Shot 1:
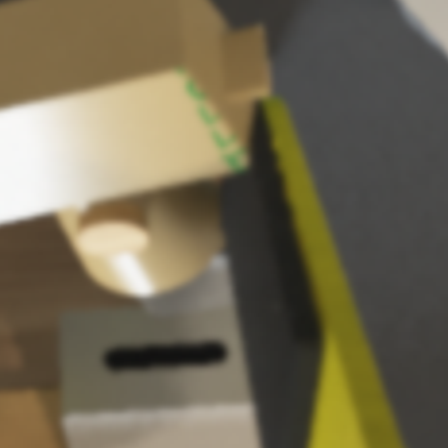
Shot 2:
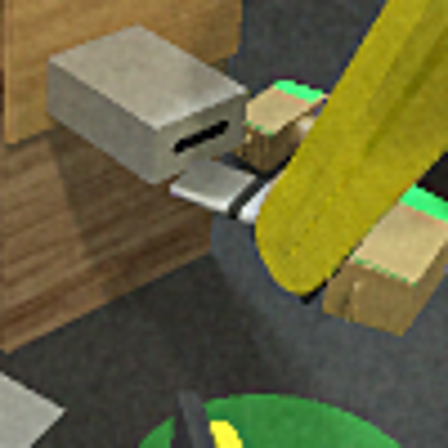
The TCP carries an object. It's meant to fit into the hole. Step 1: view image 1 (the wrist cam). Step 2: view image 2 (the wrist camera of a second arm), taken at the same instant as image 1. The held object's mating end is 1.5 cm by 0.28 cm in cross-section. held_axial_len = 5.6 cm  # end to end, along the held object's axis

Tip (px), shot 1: [207, 299]
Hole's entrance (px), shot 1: [165, 355]
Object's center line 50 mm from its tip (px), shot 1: [46, 87]
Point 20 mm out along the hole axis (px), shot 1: [164, 281]
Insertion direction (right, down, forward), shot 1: [0.07, 0.57, 0.82]
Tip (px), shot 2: [186, 175]
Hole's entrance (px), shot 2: [201, 137]
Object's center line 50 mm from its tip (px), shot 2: [408, 261]
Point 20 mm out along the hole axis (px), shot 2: [268, 182]
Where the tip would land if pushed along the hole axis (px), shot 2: [178, 170]
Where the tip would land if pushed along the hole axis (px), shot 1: [207, 308]

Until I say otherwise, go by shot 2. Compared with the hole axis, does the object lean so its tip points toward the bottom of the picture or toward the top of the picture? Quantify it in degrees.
Down, 13.1°

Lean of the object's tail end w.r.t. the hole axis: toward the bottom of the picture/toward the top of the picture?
Up

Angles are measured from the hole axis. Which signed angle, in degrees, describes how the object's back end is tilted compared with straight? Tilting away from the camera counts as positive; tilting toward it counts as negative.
+13.6°

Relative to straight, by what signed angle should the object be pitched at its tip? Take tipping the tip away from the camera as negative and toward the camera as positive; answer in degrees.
-13.6°

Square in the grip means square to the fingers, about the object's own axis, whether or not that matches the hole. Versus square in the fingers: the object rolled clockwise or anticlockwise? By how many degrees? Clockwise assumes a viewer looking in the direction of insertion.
Anticlockwise, 0.4°

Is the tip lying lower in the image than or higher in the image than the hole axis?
Lower

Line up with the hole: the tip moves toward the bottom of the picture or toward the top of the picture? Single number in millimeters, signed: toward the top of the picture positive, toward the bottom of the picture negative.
+8.4

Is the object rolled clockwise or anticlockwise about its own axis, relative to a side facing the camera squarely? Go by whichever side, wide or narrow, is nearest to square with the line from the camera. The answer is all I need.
Anticlockwise

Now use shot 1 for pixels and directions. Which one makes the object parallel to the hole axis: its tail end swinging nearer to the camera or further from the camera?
Further
